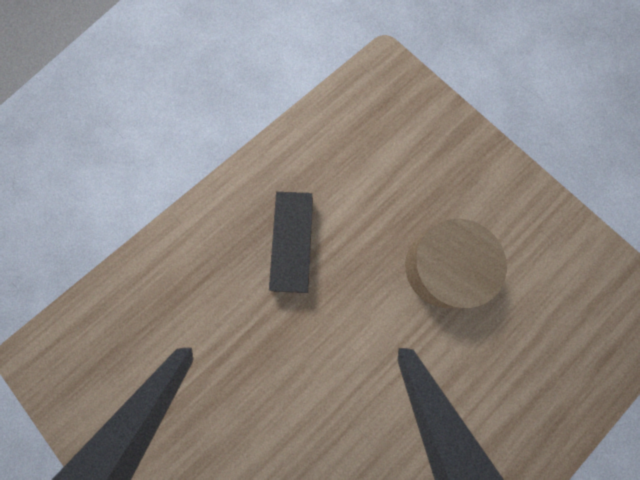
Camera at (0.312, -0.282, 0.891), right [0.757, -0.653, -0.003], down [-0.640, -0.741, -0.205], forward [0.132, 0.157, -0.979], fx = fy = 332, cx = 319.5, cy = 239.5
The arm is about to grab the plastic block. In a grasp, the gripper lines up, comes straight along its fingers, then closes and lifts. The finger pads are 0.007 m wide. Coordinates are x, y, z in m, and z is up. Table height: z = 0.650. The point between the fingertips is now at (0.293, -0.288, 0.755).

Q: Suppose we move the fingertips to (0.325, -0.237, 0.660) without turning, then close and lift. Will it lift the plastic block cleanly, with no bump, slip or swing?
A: Yes.

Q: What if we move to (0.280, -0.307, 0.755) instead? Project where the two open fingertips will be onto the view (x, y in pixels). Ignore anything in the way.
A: (194, 417) and (407, 417)

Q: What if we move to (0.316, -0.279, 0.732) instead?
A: (238, 299) and (408, 299)

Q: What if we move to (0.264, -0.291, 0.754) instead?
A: (136, 411) and (346, 412)

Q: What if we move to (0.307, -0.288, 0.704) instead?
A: (248, 323) and (395, 324)

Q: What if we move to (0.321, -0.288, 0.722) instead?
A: (263, 306) and (423, 306)

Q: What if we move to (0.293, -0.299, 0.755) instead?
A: (210, 376) and (418, 377)

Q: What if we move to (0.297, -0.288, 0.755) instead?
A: (200, 347) and (404, 347)

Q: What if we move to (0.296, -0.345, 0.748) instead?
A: (293, 462) and (501, 463)
